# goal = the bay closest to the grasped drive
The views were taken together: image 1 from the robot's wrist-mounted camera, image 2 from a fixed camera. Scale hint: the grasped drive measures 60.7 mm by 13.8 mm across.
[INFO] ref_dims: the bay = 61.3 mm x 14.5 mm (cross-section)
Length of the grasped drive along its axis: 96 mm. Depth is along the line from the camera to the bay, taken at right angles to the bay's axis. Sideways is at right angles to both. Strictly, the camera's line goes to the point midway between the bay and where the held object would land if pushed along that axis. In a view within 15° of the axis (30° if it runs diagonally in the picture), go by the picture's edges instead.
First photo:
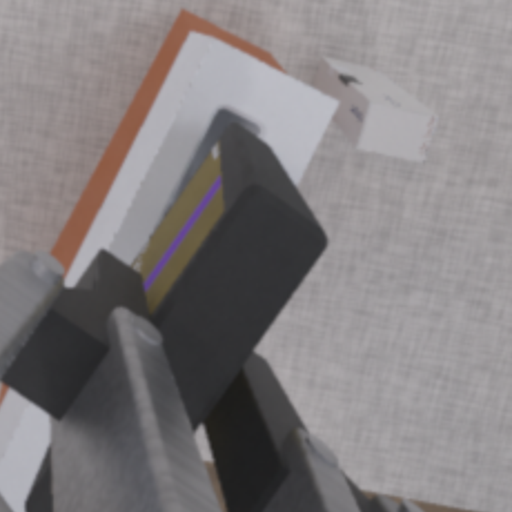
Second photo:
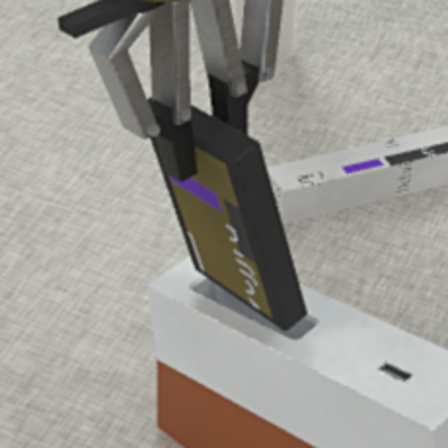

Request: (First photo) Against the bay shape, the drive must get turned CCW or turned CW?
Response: CCW

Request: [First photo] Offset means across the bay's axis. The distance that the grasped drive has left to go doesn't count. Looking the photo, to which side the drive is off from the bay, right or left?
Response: Left

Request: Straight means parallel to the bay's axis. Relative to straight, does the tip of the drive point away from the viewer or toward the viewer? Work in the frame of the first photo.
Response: away

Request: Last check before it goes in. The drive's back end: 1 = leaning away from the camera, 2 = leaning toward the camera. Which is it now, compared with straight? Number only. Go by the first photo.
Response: 2

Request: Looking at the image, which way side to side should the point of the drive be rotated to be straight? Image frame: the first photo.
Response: Left
